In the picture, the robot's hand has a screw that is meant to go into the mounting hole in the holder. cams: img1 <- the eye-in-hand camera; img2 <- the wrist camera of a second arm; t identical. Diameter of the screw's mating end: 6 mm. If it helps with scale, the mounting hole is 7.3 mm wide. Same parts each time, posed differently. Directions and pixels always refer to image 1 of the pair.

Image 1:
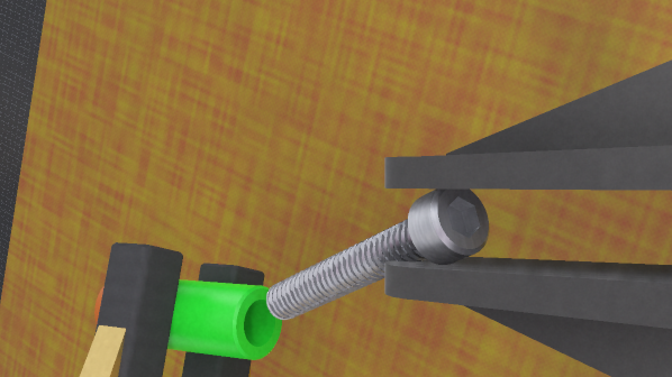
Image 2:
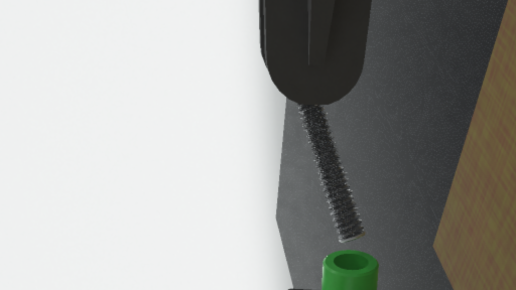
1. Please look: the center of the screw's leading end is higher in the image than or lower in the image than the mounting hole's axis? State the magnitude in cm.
higher, 0.35 cm
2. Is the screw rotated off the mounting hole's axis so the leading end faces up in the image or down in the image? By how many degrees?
down, 15.6°
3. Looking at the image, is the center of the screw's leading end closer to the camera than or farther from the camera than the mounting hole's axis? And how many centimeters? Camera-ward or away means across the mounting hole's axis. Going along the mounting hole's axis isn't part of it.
farther, 0.03 cm
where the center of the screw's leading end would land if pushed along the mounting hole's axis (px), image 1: [263, 300]

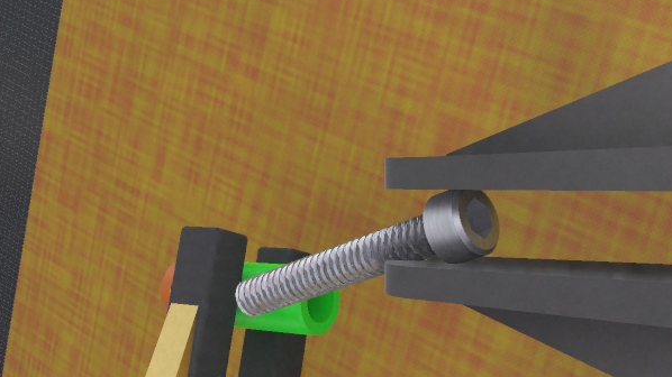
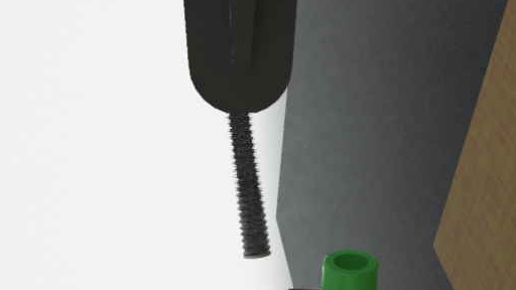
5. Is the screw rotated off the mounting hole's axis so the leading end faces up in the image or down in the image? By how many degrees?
down, 15.9°
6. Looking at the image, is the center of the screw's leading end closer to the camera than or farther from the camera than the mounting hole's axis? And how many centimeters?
closer, 1.90 cm
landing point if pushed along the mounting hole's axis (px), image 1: [244, 297]

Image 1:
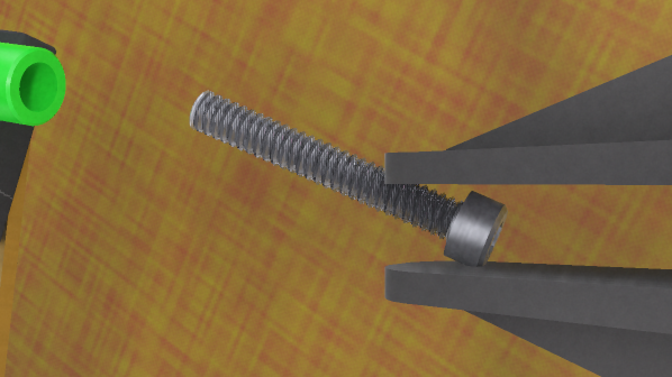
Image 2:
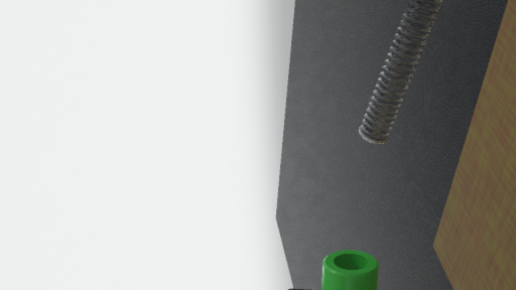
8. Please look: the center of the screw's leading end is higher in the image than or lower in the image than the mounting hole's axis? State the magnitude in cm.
higher, 0.04 cm
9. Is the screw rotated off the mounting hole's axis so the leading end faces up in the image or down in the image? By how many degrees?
up, 14.2°
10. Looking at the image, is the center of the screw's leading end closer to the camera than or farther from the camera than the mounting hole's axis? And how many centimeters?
farther, 0.28 cm
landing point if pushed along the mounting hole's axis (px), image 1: [53, 87]
